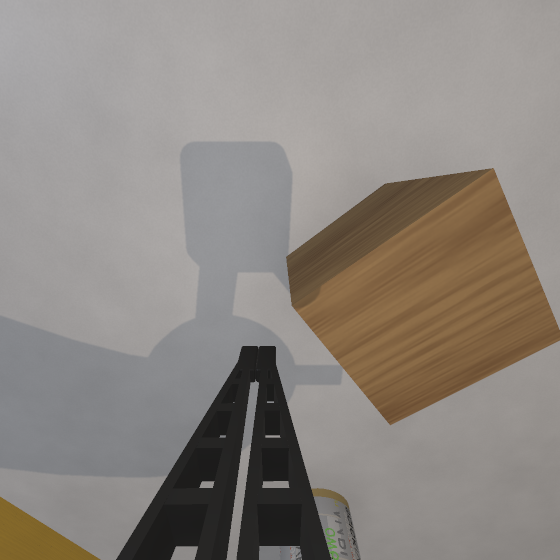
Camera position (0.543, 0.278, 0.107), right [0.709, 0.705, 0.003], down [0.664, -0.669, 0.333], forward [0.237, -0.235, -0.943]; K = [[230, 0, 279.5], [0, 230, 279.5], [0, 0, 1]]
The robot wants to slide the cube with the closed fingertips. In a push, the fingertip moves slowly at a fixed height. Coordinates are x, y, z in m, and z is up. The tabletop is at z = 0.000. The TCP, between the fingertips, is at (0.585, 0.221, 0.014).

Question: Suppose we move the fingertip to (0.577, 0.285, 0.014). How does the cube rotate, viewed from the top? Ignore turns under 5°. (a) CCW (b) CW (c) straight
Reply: b
